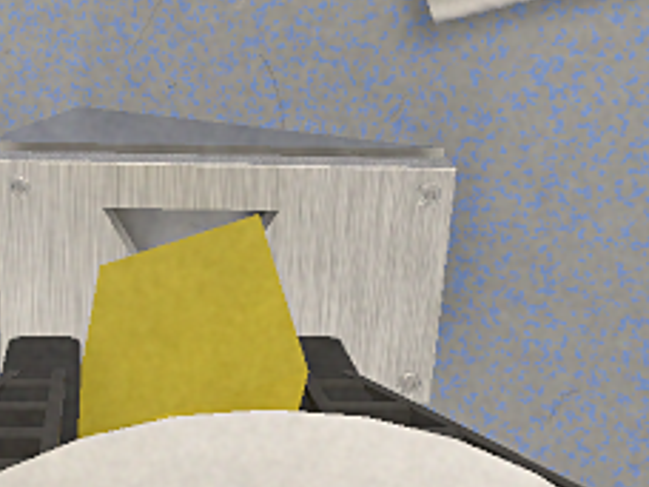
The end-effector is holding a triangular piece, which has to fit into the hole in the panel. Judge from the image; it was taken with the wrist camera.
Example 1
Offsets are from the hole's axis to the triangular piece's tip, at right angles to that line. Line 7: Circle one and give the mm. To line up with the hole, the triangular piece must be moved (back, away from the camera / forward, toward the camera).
Back, away from the camera, 6.4 mm
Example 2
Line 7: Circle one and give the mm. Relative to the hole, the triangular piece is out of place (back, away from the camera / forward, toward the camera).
Forward, toward the camera, 6.4 mm
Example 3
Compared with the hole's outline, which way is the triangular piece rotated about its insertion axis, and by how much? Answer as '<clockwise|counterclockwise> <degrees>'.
counterclockwise 21
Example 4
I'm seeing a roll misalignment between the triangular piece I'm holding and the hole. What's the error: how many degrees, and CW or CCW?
21° CCW
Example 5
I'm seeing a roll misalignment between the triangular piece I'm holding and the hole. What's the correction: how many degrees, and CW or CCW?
21° CW
